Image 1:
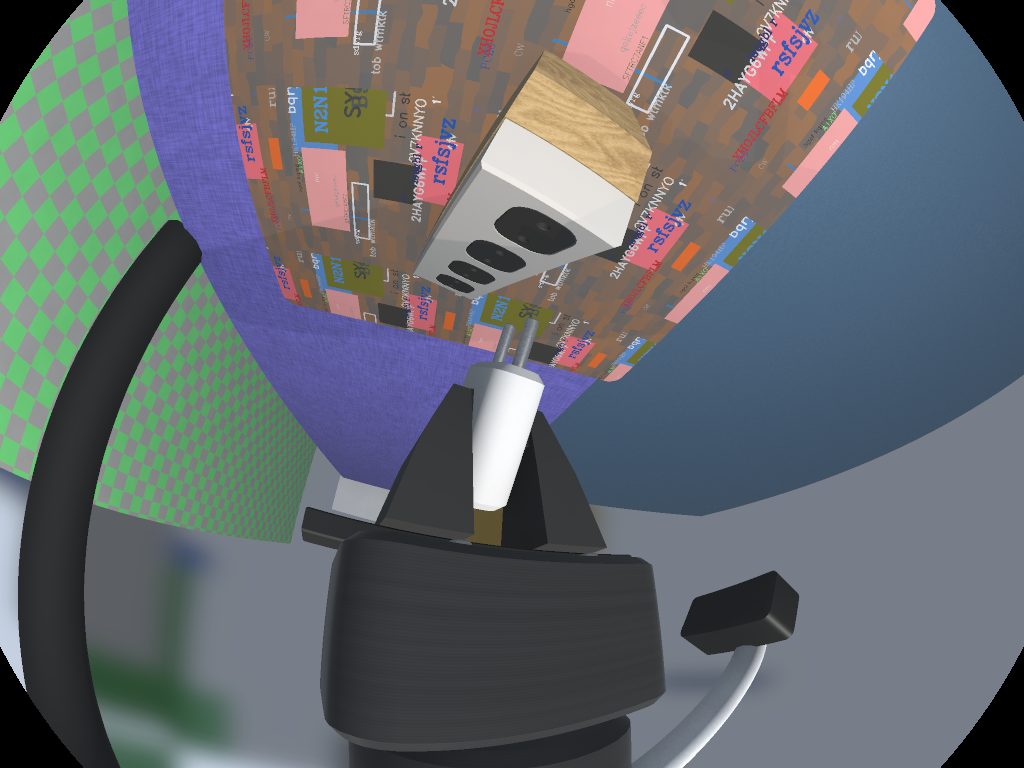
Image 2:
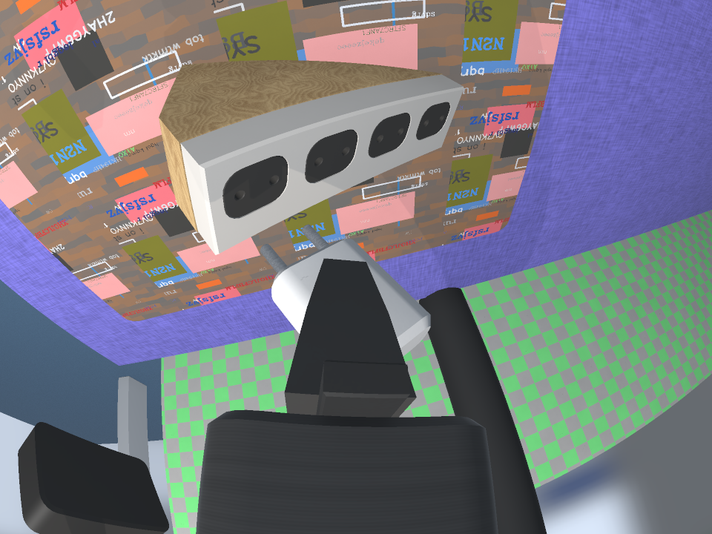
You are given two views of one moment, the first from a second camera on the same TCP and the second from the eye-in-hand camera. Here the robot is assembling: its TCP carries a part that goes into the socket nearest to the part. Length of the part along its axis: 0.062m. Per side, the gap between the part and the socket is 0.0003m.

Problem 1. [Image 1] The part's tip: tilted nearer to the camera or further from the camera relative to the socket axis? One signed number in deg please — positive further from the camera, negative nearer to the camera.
2.3

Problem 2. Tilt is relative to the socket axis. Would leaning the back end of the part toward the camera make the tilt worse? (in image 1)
Yes

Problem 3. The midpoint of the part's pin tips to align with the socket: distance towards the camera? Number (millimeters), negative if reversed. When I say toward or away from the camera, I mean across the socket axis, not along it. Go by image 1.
-8

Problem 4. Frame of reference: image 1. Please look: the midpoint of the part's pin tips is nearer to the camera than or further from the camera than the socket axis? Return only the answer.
Nearer
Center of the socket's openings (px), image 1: (532, 233)
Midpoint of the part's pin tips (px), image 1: (521, 322)
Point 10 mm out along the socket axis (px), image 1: (523, 254)
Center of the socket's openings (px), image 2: (257, 187)
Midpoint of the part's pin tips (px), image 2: (285, 237)
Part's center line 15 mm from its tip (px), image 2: (307, 262)
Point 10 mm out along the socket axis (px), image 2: (268, 199)
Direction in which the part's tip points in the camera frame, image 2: [-0.64, -0.64, 0.41]
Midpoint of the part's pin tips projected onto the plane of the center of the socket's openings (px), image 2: (237, 187)
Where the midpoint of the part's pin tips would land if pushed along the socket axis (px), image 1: (556, 233)

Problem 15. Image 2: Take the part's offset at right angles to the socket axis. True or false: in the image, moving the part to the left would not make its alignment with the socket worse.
False

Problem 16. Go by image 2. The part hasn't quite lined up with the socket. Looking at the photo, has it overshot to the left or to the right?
It has overshot to the left.
